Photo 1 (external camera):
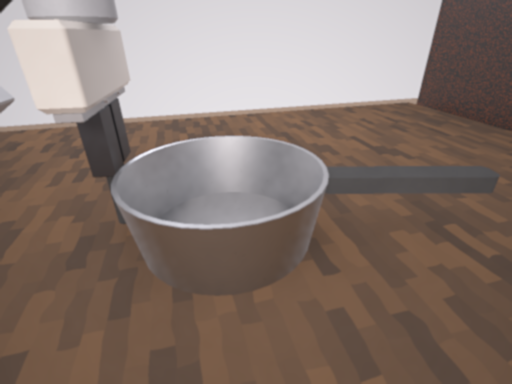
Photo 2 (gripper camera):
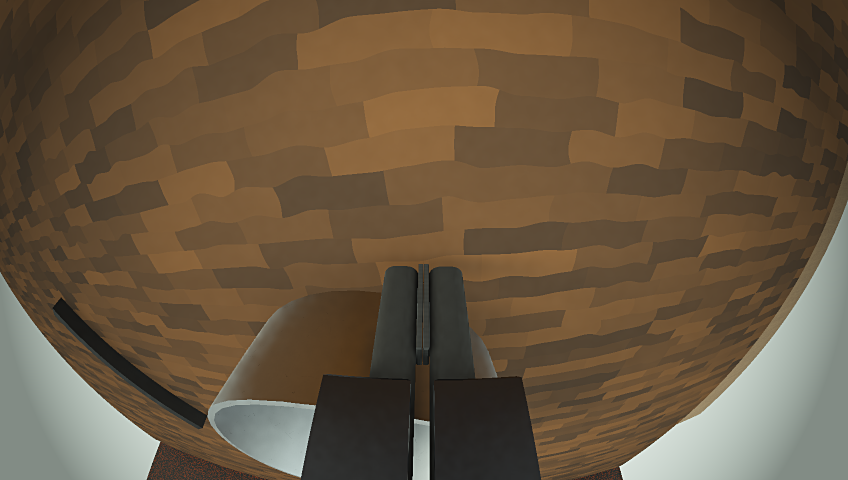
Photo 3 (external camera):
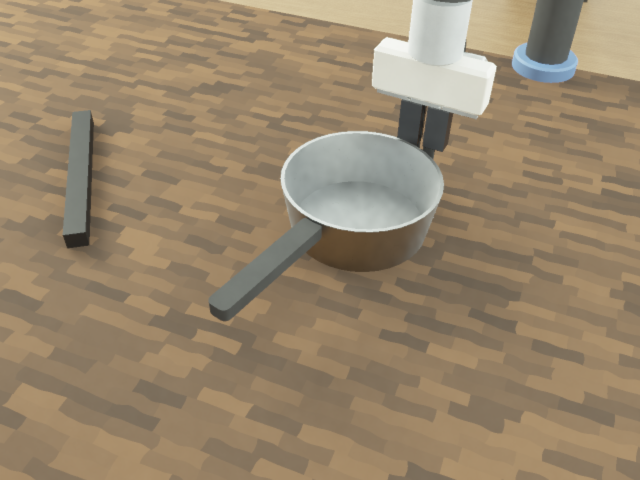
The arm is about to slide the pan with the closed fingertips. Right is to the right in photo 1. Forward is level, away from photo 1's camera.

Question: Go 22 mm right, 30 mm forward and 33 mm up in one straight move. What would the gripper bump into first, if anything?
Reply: The pan
